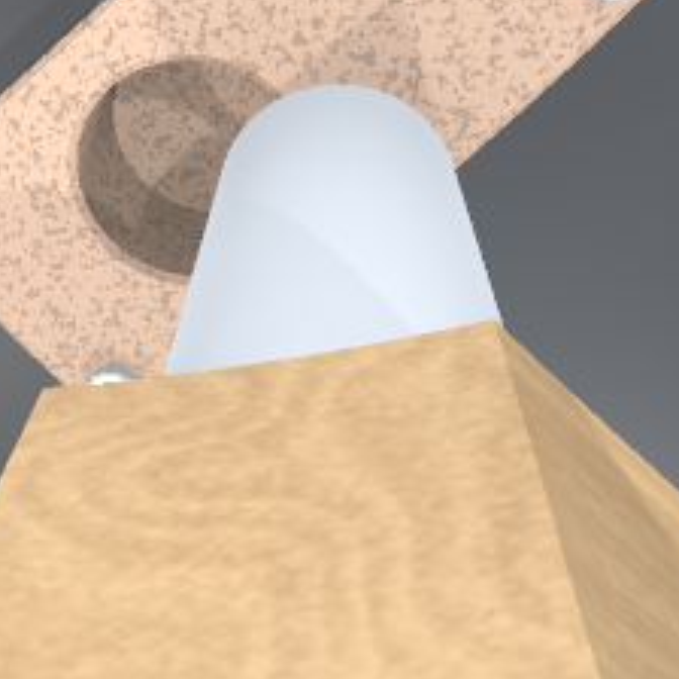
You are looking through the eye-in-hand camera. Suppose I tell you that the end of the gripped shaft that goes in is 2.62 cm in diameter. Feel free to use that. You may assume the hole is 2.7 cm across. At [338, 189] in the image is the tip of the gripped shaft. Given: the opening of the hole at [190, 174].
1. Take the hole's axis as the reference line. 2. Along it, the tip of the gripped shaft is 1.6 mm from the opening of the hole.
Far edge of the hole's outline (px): [173, 276]
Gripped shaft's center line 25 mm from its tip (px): [339, 287]
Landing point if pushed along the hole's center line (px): [338, 184]
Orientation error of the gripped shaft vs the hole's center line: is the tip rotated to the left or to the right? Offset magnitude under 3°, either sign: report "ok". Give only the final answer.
ok
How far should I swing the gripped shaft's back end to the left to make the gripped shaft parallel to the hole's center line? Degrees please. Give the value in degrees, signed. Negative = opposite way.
0
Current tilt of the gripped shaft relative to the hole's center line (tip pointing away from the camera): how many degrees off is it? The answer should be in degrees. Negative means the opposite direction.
-1
